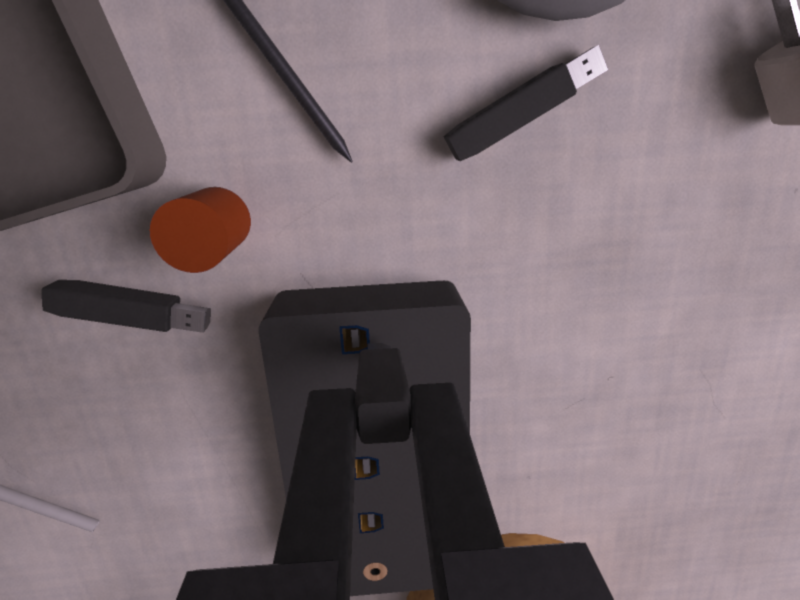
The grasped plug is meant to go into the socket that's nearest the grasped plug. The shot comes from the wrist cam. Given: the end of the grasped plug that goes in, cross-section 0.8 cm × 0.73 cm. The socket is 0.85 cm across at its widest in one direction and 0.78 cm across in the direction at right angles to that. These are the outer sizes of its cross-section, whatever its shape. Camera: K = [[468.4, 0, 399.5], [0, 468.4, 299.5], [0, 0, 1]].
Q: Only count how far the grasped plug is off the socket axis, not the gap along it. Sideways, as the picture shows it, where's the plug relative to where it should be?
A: Too far right
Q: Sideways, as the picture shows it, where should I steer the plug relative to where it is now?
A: Further left
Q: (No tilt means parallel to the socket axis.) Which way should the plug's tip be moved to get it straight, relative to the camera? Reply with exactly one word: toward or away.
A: toward
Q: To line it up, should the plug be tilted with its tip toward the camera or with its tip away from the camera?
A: Tilt it 11° with its tip toward the camera.
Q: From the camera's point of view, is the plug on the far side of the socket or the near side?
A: The far side
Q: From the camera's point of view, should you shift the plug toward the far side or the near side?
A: The near side
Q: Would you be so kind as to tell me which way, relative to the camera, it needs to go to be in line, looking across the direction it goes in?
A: Toward the camera
